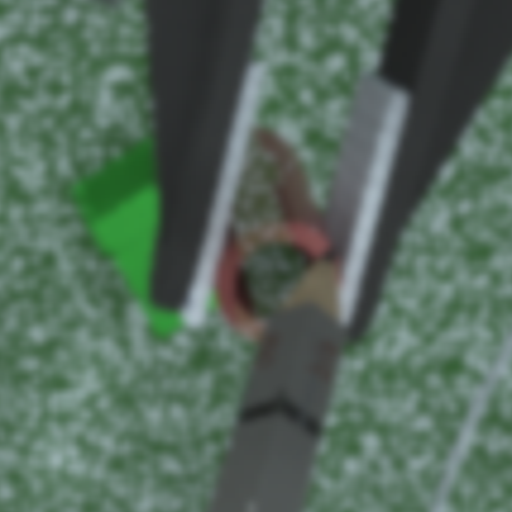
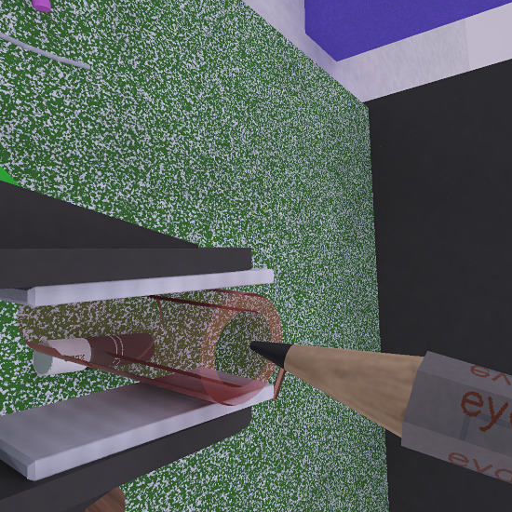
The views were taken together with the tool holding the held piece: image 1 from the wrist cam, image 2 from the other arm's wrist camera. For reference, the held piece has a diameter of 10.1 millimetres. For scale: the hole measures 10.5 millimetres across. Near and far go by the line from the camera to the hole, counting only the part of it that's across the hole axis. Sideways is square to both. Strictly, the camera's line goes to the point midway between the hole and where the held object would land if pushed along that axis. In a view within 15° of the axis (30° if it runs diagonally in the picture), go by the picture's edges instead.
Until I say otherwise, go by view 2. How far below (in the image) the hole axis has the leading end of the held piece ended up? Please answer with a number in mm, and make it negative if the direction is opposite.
-0.6
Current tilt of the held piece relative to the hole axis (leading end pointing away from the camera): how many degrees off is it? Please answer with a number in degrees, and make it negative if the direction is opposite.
-17
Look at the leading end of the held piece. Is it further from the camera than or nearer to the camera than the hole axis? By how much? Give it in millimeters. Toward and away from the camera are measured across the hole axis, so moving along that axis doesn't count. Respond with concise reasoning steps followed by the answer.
View 2: leading end at (252, 345), hole at (244, 348)
View 1: leading end at (329, 251), hole at (277, 283)
Let g be the gap along the axis, d the offset away from view 2's camera, and s the offset downward in view 2
s ≈ -0.6 mm
In view 2 it looks 0.7 mm out along the axis: 0.73 g + 0.68 d = 0.7
In view 1 it looks 6.7 mm across the axis (right is positive): -0.77 d - 0.64 s = 6.7
Solving: g = 8.6 mm, d = -8.2 mm
=> nearer, 8.2 mm
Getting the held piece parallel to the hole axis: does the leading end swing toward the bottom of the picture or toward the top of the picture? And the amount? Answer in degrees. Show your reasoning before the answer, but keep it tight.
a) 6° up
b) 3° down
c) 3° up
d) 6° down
Leading end at (252, 345)
20 mm back along its center line: (417, 397)
If it were straight, that would be at (407, 375)
The difference has a component of 20.3 px toward the bottom of the picture
At about 10.26 px/mm, that's 20.3 / 10.26 = 2.0 mm
Its tail end leans asin(2.0 / 20) = 6° that way, so its leading end points toward the top of the picture
=> d
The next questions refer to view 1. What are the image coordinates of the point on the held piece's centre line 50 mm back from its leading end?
(259, 500)
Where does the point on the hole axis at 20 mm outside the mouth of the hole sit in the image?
(294, 341)
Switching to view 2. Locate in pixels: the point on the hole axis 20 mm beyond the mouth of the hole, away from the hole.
(370, 374)
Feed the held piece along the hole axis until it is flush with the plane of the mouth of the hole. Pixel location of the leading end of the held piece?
(200, 334)
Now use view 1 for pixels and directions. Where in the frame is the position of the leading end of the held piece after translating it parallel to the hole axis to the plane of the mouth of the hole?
(321, 228)
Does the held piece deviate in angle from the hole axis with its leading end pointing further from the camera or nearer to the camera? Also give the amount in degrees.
nearer, 6°
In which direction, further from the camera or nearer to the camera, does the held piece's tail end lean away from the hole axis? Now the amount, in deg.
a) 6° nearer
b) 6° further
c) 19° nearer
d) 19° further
b
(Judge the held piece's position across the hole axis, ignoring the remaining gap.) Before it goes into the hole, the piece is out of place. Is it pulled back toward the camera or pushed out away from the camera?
Pulled back
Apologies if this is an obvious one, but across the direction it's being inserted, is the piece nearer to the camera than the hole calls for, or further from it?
nearer
